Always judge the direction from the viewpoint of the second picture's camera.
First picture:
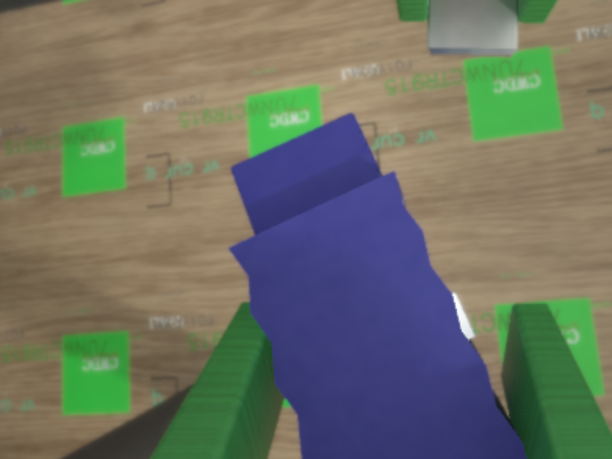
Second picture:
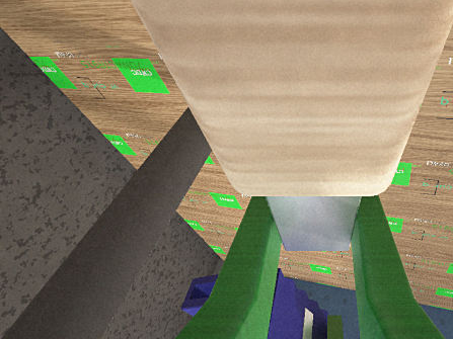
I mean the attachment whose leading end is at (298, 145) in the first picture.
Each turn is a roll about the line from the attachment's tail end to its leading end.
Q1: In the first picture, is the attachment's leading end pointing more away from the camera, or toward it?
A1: Away

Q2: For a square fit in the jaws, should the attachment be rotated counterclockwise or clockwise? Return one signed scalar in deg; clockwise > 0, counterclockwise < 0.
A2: -3.1
